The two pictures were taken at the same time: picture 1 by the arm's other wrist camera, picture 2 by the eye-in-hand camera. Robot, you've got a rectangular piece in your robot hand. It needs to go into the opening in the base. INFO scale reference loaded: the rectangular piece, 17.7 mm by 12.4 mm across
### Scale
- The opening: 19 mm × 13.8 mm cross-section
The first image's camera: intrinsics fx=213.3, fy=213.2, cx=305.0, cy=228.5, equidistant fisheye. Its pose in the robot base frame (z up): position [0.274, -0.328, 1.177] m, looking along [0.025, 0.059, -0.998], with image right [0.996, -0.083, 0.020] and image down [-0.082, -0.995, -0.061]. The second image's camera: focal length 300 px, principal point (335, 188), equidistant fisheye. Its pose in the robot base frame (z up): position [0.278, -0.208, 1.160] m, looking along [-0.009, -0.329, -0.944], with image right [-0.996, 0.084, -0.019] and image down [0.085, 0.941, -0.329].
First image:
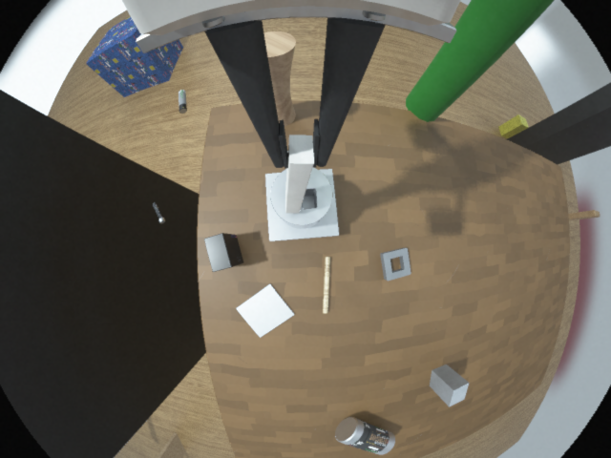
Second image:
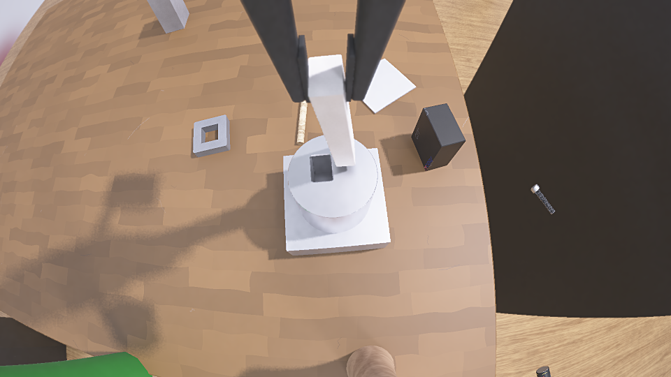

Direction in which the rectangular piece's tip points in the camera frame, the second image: [0.11, 0.20, 0.97]
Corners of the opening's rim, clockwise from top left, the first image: (301, 189), (315, 188), (317, 207), (302, 208)

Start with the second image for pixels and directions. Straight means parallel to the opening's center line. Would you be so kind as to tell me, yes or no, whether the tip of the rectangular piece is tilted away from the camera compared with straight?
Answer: Yes

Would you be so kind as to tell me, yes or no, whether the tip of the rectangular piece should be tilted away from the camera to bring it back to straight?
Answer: No
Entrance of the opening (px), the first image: (309, 198)

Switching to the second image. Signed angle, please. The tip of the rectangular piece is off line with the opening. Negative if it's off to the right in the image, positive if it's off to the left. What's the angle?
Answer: -6°

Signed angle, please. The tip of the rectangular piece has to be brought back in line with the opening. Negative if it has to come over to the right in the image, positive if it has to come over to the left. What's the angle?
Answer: 6°
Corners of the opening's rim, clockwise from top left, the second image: (310, 155), (330, 154), (333, 180), (312, 182)
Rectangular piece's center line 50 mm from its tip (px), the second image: (337, 121)
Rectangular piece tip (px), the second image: (345, 153)

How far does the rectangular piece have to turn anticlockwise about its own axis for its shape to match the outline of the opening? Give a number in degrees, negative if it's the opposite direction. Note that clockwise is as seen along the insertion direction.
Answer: 3
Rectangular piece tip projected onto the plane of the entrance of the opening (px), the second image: (345, 158)
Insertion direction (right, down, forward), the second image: [0.02, 0.33, 0.94]
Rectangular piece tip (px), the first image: (292, 204)
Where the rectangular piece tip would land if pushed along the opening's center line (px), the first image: (292, 205)
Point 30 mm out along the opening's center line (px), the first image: (310, 191)
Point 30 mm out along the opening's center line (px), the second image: (318, 147)

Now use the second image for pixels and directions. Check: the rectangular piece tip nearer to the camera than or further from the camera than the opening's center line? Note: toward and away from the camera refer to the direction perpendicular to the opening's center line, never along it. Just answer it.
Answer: Further

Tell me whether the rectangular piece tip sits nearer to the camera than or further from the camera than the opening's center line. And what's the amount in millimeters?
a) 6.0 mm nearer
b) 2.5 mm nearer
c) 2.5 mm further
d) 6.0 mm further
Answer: d
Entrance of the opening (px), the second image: (321, 167)
